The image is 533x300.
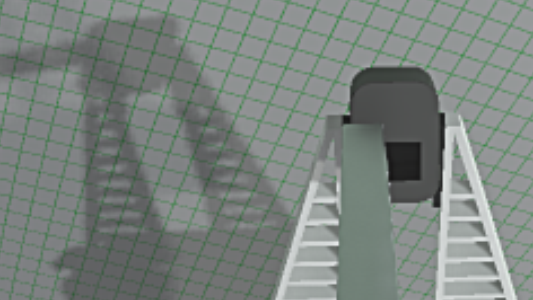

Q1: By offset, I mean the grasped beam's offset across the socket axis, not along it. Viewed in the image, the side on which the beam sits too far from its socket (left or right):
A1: Left
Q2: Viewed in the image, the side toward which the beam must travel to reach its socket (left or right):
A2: Right
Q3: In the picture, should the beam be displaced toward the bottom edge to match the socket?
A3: Yes
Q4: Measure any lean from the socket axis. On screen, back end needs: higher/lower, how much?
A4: Higher, 3°
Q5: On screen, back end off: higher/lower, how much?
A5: Lower, 3°
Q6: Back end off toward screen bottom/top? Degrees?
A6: Toward screen bottom, 3°
